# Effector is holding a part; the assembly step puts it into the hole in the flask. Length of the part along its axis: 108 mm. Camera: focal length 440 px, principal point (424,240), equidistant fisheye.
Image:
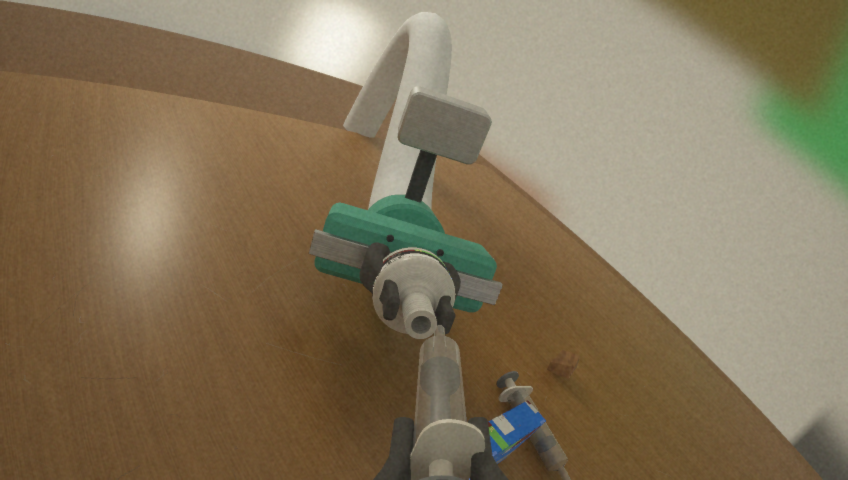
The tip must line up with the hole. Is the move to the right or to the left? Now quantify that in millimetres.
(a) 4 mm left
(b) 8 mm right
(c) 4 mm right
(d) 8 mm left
d

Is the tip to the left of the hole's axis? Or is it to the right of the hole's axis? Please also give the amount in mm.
right, 8 mm

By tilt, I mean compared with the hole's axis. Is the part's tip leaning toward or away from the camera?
It's leaning away from the camera.

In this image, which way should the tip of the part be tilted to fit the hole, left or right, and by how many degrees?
Left, 7 degrees

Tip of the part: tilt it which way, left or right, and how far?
7° to the left
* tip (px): (439,329)
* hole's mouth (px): (421,324)
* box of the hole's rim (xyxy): [411, 315, 431, 333]
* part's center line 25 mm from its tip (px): (439,354)
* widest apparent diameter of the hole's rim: 20 px
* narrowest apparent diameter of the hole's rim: 18 px
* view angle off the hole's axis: 27°
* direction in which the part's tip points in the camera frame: [0.03, -0.23, 0.97]
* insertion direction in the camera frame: [-0.11, -0.26, 0.96]
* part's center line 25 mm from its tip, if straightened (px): (448,356)
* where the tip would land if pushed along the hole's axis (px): (437,323)
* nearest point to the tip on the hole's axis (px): (422,331)
